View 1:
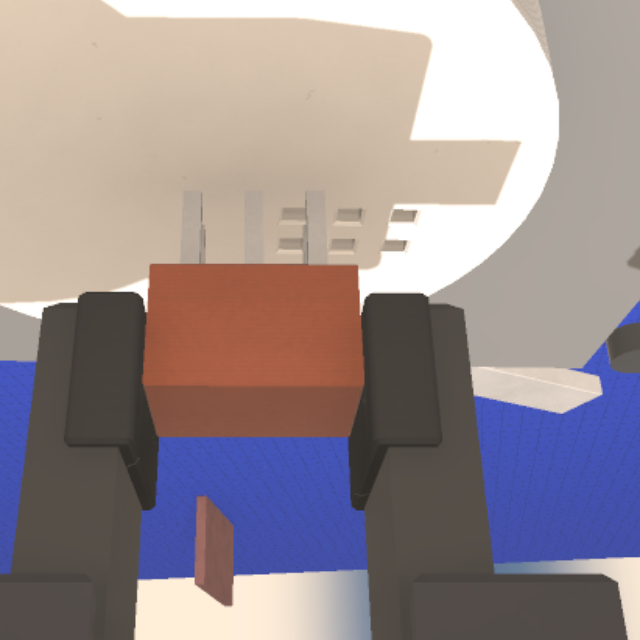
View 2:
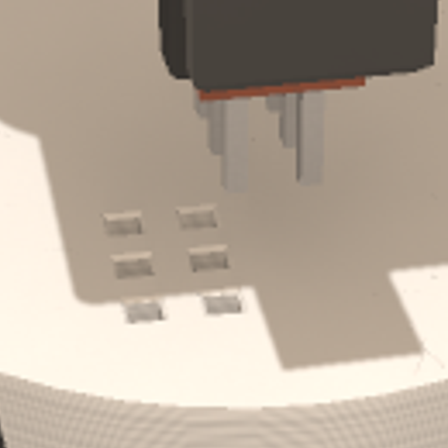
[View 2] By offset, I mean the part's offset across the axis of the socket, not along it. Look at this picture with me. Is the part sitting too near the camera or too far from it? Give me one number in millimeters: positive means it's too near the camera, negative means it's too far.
-16 mm

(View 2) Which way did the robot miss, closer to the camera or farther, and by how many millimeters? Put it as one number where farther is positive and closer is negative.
+16 mm

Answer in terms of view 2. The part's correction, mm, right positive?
-9 mm
